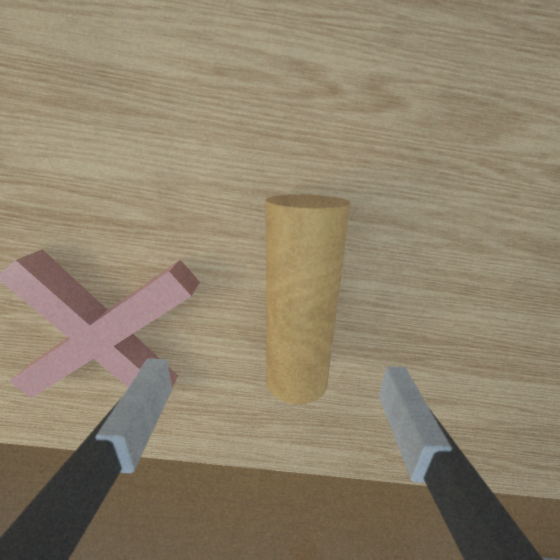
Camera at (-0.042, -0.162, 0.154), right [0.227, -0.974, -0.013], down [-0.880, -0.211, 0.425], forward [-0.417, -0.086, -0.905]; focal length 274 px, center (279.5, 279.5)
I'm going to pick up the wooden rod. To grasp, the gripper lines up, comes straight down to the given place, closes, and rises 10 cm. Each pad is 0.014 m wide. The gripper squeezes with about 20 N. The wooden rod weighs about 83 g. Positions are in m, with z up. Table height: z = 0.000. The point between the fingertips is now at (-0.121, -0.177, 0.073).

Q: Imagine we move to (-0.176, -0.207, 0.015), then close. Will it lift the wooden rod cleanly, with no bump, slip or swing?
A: No

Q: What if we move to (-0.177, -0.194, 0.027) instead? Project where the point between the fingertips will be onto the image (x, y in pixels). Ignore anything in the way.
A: (283, 393)

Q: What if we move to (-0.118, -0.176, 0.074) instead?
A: (275, 373)
